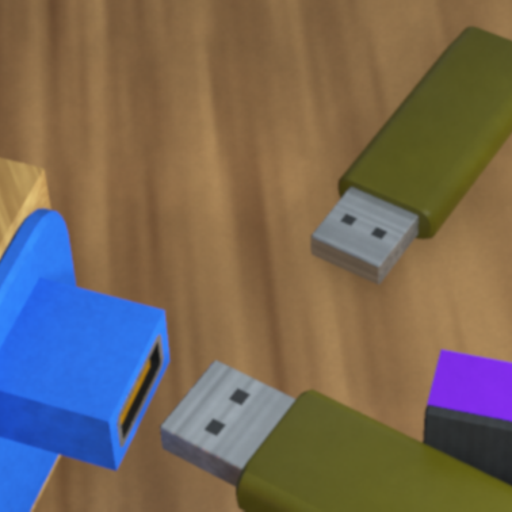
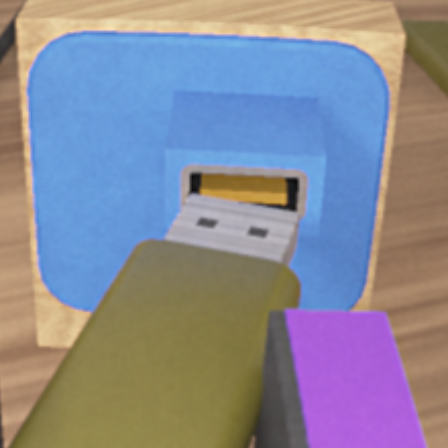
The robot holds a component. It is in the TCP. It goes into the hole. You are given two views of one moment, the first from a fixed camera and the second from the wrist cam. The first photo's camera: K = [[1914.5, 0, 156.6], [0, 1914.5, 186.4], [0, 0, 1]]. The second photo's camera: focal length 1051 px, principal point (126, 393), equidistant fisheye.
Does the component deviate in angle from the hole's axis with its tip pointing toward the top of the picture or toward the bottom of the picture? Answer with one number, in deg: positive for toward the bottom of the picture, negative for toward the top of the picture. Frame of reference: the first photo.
-11
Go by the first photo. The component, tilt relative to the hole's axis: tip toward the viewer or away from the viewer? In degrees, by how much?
8° away
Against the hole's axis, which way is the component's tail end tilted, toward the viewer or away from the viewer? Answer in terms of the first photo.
toward
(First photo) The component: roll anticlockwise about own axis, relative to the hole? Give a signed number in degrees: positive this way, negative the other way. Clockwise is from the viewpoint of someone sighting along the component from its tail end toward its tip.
-1
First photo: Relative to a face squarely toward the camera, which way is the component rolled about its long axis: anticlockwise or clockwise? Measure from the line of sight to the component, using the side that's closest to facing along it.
clockwise
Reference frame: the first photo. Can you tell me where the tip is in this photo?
(188, 403)
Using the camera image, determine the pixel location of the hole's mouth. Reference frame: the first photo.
(140, 390)
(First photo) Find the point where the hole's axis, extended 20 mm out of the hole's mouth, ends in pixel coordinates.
(297, 433)
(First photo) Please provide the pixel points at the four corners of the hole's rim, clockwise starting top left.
(157, 340), (160, 363), (122, 440), (119, 417)
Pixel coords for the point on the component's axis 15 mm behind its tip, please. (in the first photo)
(294, 457)
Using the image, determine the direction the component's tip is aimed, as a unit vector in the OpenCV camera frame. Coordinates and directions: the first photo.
[-0.82, -0.37, 0.43]
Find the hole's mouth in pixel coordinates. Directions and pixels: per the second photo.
(243, 193)
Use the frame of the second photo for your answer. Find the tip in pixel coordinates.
(243, 220)
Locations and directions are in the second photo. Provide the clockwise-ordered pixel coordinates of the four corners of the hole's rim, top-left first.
(189, 171), (300, 177), (296, 214), (188, 208)
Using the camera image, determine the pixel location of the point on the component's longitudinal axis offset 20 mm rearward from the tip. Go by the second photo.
(193, 323)
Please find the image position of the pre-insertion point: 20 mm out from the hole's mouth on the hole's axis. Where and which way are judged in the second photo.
(242, 292)
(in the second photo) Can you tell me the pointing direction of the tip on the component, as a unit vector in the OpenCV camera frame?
[0.32, -0.60, 0.74]
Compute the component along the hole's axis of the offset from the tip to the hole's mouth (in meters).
0.0062
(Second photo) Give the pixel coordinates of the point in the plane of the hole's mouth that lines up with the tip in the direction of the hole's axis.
(243, 193)
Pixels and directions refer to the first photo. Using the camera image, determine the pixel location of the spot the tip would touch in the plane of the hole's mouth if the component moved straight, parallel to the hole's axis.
(140, 390)
